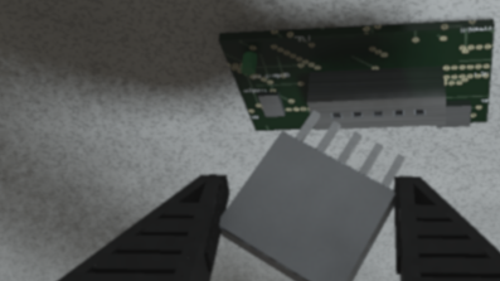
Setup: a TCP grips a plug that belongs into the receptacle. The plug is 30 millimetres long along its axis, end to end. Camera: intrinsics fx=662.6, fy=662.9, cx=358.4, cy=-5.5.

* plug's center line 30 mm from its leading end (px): (276, 264)
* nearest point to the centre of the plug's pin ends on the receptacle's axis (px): (378, 174)
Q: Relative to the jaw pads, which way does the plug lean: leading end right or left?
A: right
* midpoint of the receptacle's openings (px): (378, 114)
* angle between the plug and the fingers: 33 degrees
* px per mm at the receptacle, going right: 4.1
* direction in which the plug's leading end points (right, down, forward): [0.50, -0.68, 0.53]
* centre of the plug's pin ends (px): (358, 134)
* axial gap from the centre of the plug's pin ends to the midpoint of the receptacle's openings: 15.8 mm
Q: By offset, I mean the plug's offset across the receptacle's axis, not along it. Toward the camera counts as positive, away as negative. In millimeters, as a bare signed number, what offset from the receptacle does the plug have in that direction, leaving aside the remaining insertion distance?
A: 17.1
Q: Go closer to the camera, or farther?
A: Farther.
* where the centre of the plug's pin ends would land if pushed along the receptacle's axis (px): (359, 72)
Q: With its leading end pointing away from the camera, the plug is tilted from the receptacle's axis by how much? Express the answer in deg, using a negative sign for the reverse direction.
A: -4
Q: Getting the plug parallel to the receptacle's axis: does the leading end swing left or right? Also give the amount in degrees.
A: left, 29 degrees
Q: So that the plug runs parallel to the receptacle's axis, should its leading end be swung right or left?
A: left
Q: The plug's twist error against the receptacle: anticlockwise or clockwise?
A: The twist error is clockwise.
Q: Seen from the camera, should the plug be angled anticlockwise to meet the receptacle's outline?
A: Yes
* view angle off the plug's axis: 68 degrees
